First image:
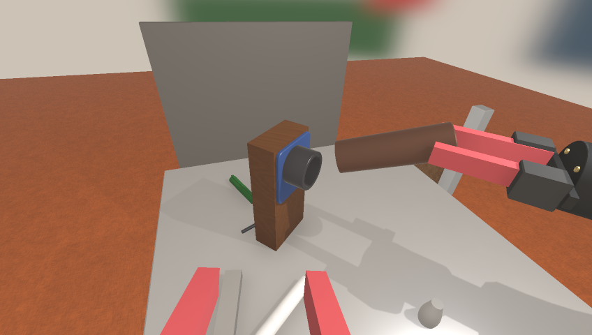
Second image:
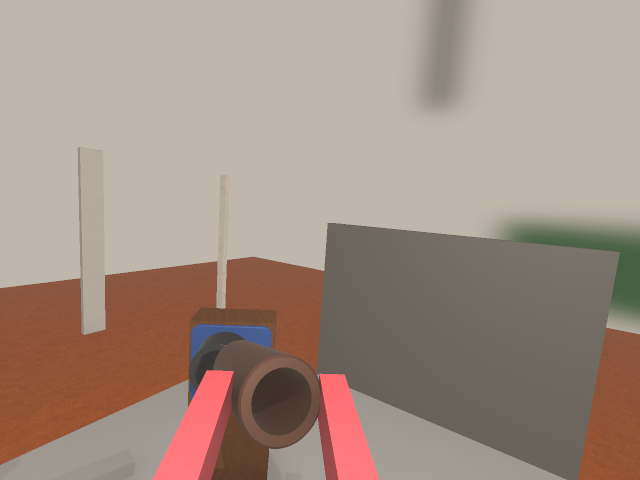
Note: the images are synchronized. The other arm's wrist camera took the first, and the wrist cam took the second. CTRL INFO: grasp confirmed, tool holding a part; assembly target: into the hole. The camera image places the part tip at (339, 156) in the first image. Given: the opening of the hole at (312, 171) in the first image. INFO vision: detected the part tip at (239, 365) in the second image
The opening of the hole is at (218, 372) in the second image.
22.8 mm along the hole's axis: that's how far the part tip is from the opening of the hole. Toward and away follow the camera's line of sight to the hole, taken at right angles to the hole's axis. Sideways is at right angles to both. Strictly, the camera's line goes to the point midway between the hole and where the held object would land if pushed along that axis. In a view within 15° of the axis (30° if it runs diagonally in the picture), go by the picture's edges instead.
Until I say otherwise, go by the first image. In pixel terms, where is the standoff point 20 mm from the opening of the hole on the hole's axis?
(327, 177)
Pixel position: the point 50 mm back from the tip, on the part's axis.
(383, 150)
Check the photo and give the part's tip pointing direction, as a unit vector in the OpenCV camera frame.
[-0.92, 0.12, 0.37]
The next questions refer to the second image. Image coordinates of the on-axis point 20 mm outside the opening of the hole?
(213, 385)
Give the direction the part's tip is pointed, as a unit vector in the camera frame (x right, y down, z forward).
[-0.38, 0.21, 0.90]
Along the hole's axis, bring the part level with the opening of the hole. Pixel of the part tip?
(243, 352)
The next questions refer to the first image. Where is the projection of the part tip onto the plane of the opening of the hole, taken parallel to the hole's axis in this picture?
(321, 151)
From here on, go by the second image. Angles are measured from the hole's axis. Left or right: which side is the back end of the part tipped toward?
Right
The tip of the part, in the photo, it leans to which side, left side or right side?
left
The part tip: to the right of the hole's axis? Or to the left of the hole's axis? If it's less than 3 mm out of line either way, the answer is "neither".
right
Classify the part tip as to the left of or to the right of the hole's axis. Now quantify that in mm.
right, 14.0 mm
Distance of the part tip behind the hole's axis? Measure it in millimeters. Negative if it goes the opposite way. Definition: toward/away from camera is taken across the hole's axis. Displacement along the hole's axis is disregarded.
-23.3
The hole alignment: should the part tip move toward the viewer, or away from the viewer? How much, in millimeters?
away, 23.3 mm
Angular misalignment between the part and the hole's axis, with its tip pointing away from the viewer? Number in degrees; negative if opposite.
24
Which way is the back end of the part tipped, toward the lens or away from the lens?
Toward the lens
